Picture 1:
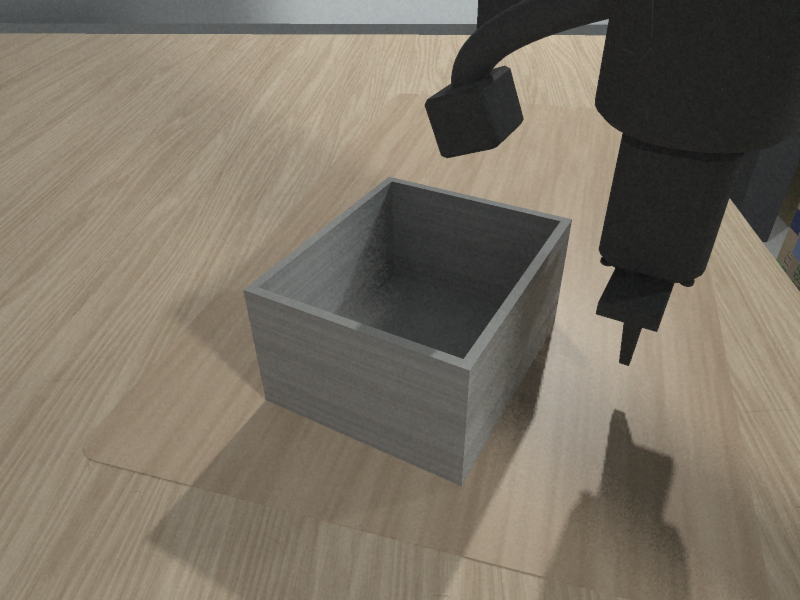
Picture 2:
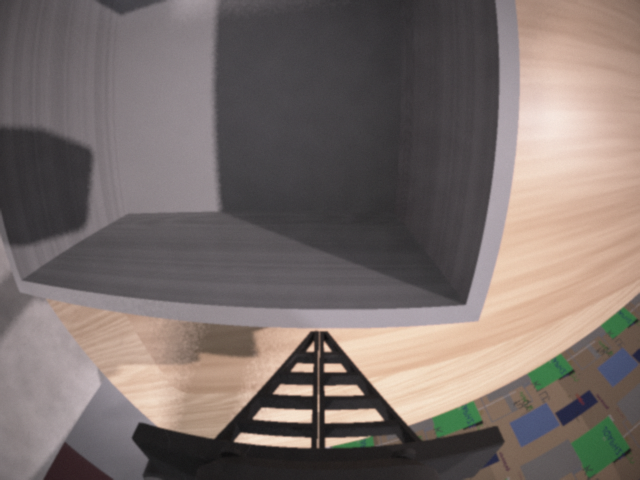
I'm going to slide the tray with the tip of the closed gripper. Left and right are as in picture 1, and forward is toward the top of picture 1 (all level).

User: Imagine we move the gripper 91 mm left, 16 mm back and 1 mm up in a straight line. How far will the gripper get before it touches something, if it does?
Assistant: About 46 mm
